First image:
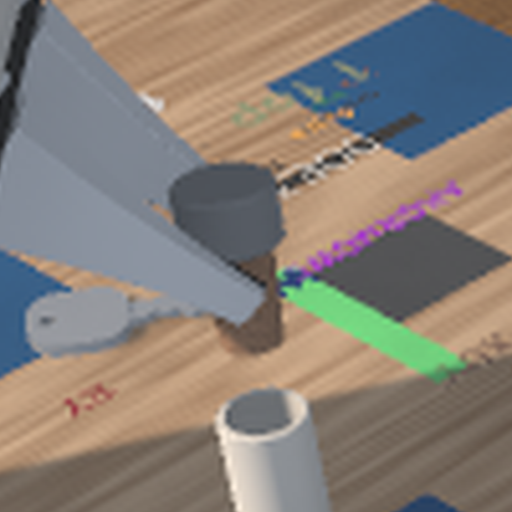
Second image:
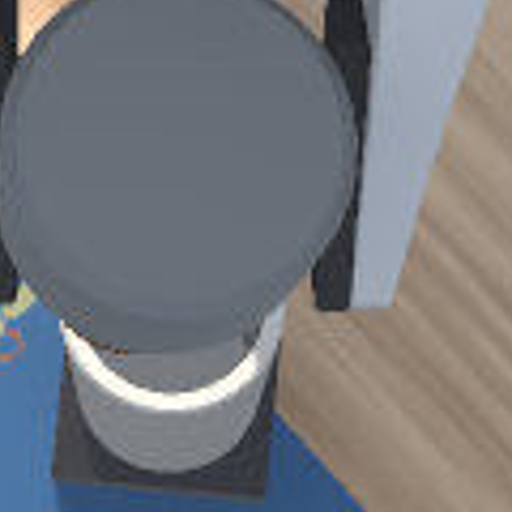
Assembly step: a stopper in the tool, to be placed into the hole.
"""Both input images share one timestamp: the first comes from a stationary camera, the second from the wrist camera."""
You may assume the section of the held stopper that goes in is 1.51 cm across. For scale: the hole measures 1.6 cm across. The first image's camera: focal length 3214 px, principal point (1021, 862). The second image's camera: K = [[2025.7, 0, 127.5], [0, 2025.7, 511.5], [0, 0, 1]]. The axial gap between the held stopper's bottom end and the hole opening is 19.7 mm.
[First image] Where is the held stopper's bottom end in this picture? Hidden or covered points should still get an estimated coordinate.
(253, 341)

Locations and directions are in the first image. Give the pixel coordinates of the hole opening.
(262, 413)

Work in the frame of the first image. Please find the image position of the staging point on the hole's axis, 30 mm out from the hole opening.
(236, 289)

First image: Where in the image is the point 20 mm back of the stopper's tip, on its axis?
(234, 251)

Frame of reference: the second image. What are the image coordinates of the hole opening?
(172, 300)

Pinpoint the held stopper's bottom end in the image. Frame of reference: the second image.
(127, 270)

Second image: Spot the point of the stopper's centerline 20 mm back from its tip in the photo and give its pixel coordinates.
(155, 203)

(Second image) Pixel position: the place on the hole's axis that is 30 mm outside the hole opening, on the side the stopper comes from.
(175, 214)

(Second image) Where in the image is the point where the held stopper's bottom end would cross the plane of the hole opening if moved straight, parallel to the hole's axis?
(131, 321)

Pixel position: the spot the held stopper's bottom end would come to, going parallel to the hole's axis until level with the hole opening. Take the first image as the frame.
(270, 421)

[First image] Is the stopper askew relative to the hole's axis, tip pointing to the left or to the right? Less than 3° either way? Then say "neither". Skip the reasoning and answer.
neither

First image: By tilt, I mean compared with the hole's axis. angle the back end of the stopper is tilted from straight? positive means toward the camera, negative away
-6°

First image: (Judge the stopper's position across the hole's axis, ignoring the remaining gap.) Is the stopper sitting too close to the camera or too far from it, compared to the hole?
Too close

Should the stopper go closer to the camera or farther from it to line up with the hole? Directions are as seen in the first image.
Farther
